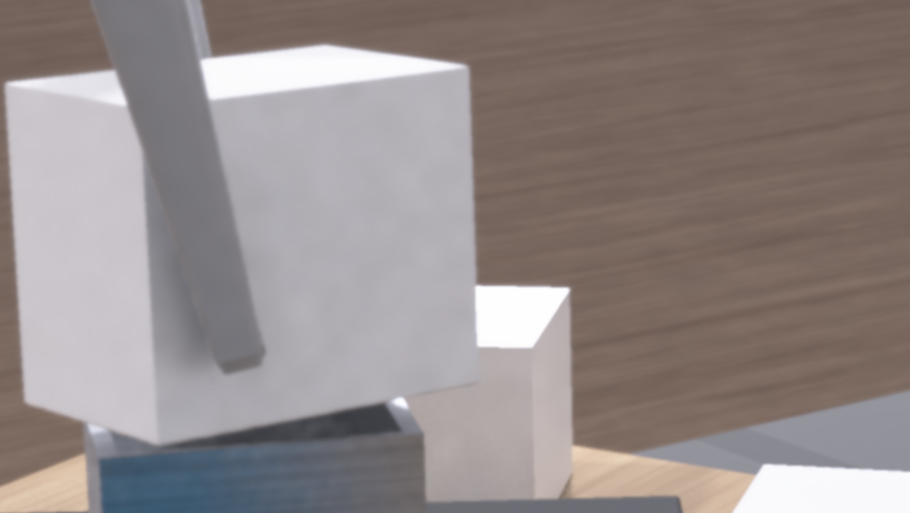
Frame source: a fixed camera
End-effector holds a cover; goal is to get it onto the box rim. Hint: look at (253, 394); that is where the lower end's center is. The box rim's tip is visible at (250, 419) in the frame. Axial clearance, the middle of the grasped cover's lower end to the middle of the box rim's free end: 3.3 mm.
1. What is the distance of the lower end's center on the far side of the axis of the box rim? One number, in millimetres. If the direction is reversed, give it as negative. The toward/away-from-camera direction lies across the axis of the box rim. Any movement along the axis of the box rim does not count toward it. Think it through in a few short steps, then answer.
Lower end at (253, 394), box rim at (250, 419)
Gap along the axis ≈ 3.3 mm
Pushed straight on, it lands at (255, 426)
Its miss has a component of 7.5 px nearer to the camera
Scale that way ≈ 2.76 px/mm
Offset = 7.5 / 2.76 = 2.7 mm
Answer: -2.7
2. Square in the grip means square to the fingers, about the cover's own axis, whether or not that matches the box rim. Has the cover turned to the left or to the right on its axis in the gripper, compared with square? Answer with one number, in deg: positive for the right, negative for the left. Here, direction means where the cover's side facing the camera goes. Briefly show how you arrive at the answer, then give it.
Across its lower end, its midline runs from (89, 425) to (407, 365)
Square in the fingers, that would run from (63, 404) to (441, 384)
So it's rolled about 32° to the right
Answer: 32
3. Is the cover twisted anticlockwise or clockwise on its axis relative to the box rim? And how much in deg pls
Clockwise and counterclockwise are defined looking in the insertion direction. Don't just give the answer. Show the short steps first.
Across its lower end, its midline runs from (89, 425) to (407, 365)
Matched to the box rim, that would run from (63, 408) to (439, 380)
So it's rolled about 26° anticlockwise
Answer: 26° anticlockwise
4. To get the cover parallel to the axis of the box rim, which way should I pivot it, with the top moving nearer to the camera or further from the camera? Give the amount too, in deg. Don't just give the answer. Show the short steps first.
Lower end at (253, 394)
30 mm back along its center line: (239, 95)
If it were straight, that would be at (240, 98)
The difference has a component of 3.1 px further from the camera
At about 1.93 px/mm, that's 3.1 / 1.93 = 1.6 mm
Its top leans asin(1.6 / 30) = 3° that way, so its lower end points nearer to the camera
Answer: 3° nearer
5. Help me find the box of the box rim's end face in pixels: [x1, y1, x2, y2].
[82, 382, 424, 458]
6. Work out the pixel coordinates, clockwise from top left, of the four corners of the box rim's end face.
(82, 405), (392, 382), (424, 433), (98, 458)
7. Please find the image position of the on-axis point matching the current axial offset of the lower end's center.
(249, 387)
